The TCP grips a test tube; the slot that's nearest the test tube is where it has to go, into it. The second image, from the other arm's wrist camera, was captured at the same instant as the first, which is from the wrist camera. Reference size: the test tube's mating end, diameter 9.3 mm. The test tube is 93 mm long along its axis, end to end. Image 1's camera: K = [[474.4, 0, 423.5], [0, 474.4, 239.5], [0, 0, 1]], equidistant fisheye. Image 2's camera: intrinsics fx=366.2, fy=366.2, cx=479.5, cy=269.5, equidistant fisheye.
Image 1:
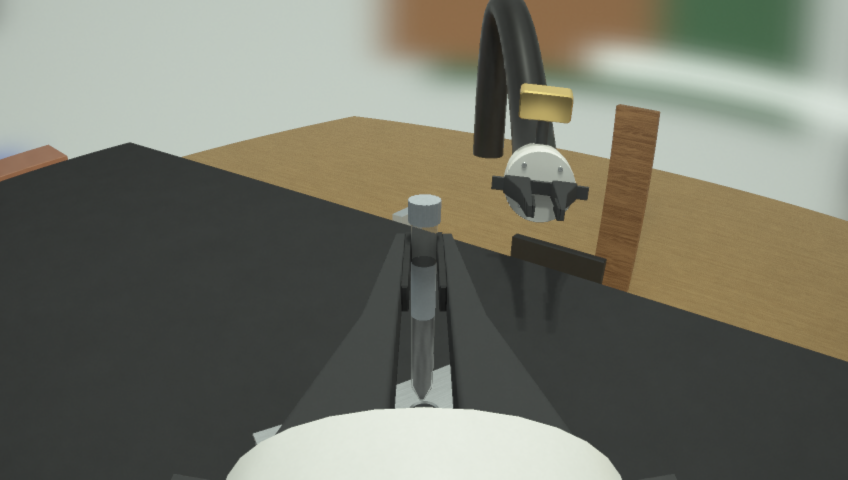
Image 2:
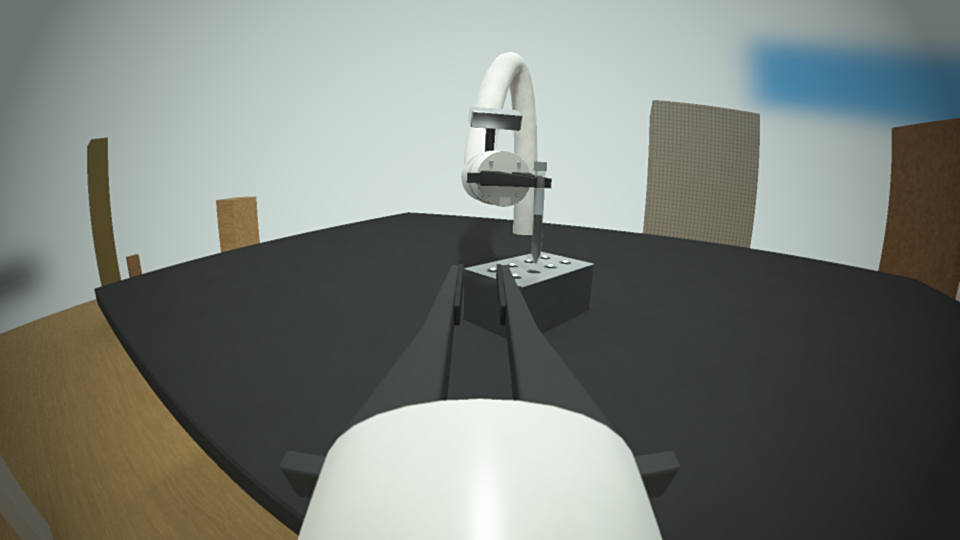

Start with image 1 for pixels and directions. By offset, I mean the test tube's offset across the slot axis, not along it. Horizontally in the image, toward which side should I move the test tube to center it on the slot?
The right.
